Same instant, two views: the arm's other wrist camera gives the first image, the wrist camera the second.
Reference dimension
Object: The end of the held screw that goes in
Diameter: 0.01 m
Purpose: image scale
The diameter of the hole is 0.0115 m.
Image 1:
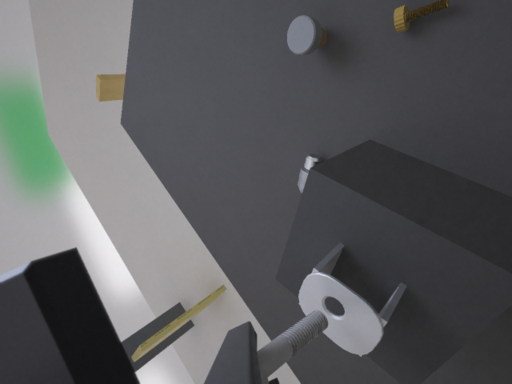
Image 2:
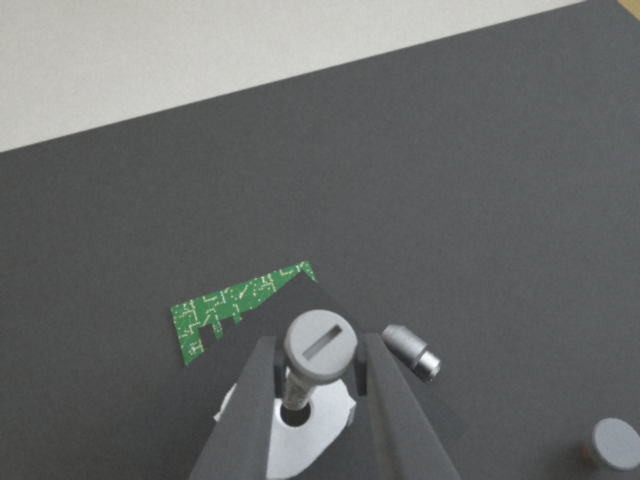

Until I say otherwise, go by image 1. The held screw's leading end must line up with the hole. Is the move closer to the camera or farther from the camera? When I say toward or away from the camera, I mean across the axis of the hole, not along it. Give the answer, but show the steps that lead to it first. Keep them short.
Image 1: tip at (320, 319), hole at (333, 307)
Image 2: tip at (294, 396), hole at (295, 410)
Let g be the gap along the axis, d the offset away from image 1's camera, and s the offset to the right in image 1
s ≈ -1.5 mm
In image 1 it looks 8.6 mm out along the axis: 0.76 g + 0.65 d = 8.6
In image 2 it looks 4.5 mm out along the axis: 0.24 g + 0.88 d - 0.41 s = 4.5
Solving: g = 9.8 mm, d = 1.7 mm
Answer: Closer
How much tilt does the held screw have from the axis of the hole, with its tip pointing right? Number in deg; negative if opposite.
9
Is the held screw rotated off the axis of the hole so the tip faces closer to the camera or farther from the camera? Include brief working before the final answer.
Tip at (320, 319)
30 mm back along its center line: (279, 350)
If it were straight, that would be at (284, 364)
The difference has a component of 4.0 px closer to the camera
At about 1.17 px/mm, that's 4.0 / 1.17 = 3.4 mm
Its rear end leans asin(3.4 / 30) = 7° that way, so its tip points farther from the camera
Answer: Farther
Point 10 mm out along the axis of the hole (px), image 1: (323, 320)
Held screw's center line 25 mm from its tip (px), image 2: (305, 374)
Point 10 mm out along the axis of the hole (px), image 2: (293, 402)
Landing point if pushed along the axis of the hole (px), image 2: (295, 403)
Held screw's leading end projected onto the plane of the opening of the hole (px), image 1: (329, 307)
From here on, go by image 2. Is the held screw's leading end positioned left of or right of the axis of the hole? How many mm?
0.0 mm
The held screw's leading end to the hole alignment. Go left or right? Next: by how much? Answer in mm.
0.0 mm
